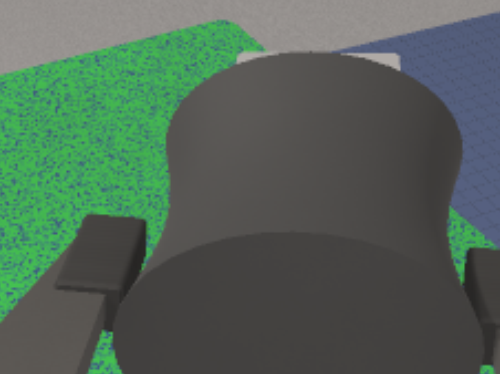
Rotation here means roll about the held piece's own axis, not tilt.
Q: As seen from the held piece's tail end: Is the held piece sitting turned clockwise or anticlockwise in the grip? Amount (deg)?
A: Anticlockwise, 5.0 degrees
